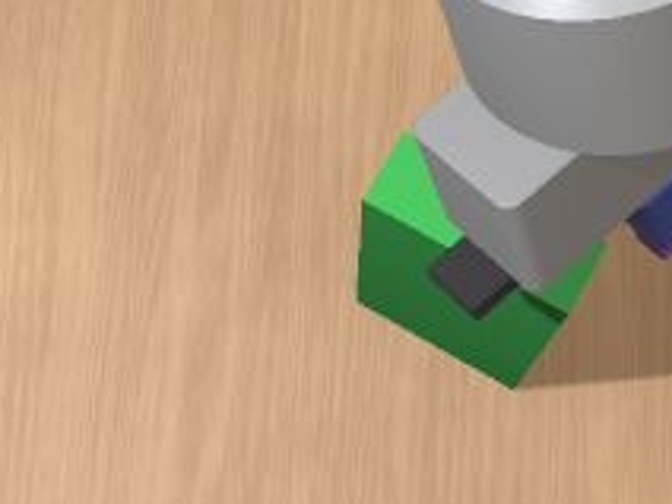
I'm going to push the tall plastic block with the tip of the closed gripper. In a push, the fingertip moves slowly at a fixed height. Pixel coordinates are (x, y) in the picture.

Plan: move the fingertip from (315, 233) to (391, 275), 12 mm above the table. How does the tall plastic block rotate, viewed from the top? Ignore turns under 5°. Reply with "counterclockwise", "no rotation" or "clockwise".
no rotation

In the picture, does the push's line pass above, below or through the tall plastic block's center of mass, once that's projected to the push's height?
Through it

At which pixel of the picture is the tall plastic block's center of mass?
(464, 276)
